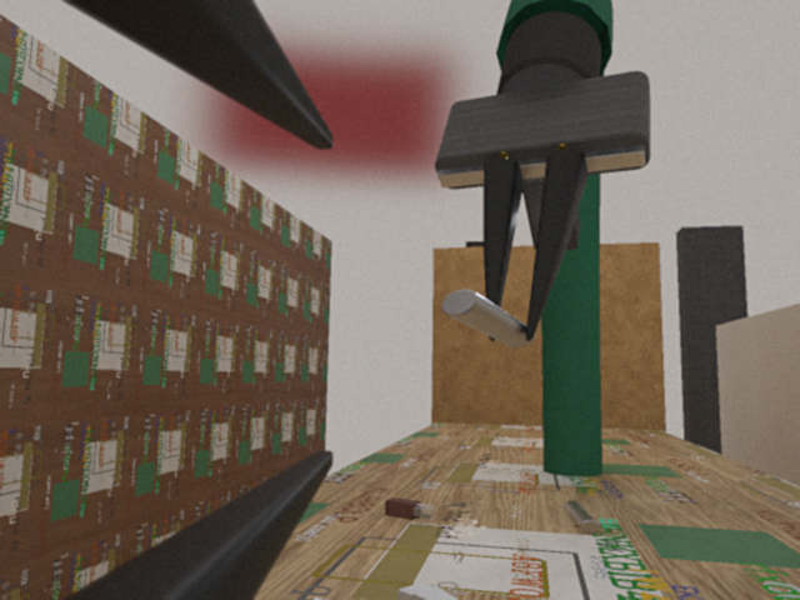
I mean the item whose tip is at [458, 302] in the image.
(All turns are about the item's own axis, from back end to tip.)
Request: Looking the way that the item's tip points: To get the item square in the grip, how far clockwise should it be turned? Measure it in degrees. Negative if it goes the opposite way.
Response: -15
